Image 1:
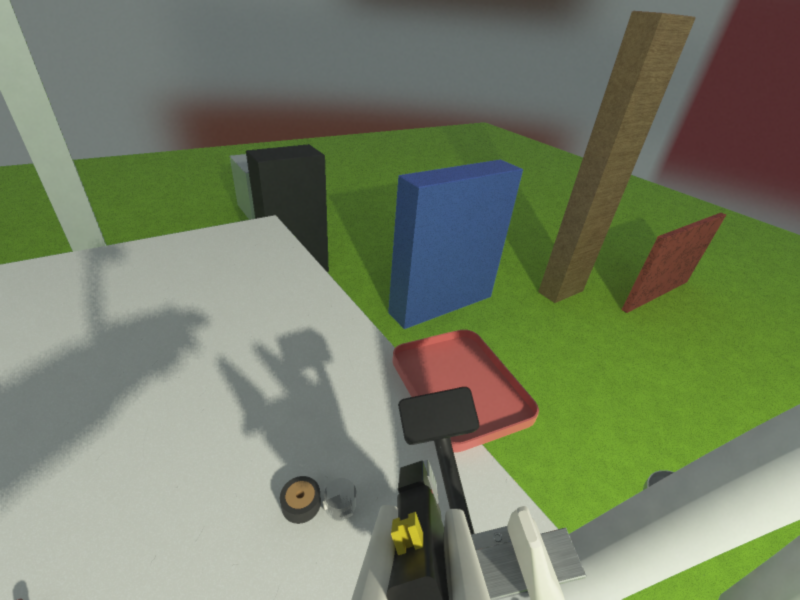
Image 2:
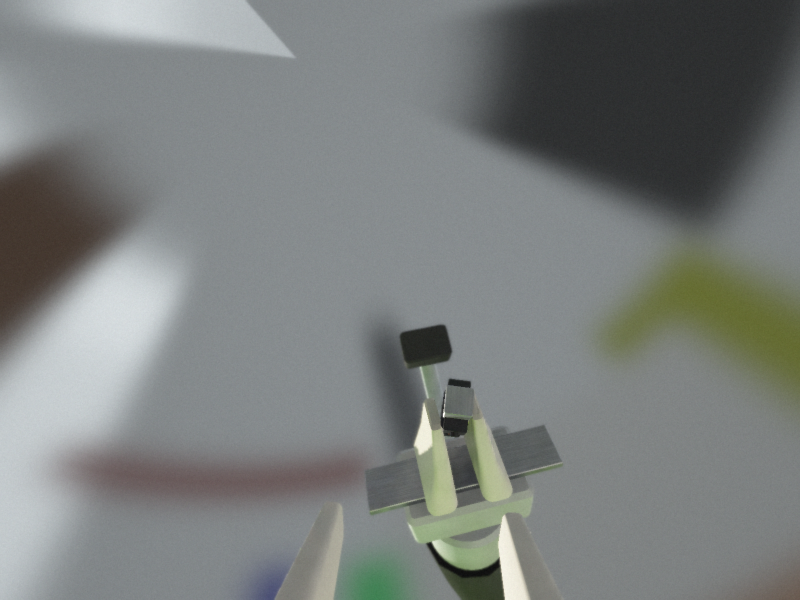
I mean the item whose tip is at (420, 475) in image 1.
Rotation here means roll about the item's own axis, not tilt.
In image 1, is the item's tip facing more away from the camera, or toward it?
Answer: away

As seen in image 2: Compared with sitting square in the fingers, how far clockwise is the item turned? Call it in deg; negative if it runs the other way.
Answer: 21

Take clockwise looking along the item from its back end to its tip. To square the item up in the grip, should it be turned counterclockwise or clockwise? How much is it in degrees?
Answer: 21° clockwise
